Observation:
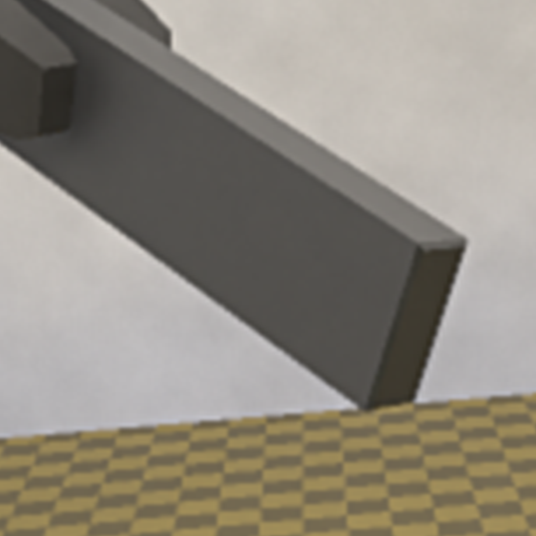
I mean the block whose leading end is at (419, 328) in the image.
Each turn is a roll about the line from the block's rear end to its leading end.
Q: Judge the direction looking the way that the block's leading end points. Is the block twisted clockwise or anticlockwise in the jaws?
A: anticlockwise

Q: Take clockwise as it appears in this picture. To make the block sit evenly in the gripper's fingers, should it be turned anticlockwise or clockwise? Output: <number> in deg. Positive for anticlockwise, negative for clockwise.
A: 9
